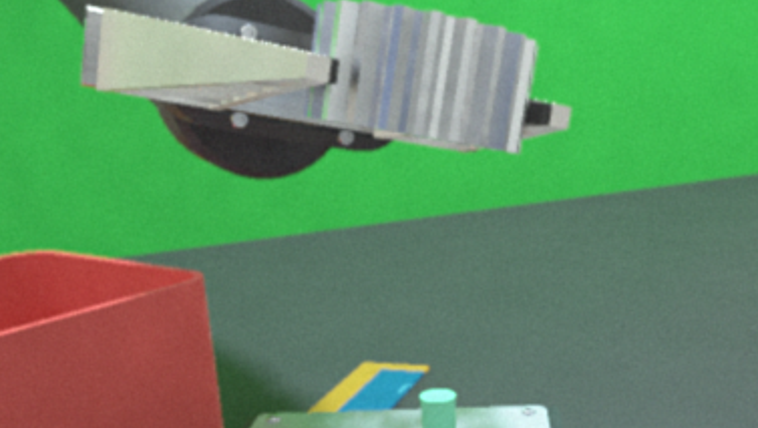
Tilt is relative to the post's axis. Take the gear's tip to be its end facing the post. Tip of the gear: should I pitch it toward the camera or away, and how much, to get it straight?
Away, 4.8°

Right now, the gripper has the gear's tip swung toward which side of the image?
Left

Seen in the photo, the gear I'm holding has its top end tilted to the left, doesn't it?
No

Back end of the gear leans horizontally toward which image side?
Right

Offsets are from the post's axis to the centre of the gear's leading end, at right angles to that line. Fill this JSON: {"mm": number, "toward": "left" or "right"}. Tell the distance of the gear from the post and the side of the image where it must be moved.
{"mm": 2.5, "toward": "right"}

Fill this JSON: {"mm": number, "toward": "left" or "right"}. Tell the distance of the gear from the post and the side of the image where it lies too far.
{"mm": 2.5, "toward": "left"}
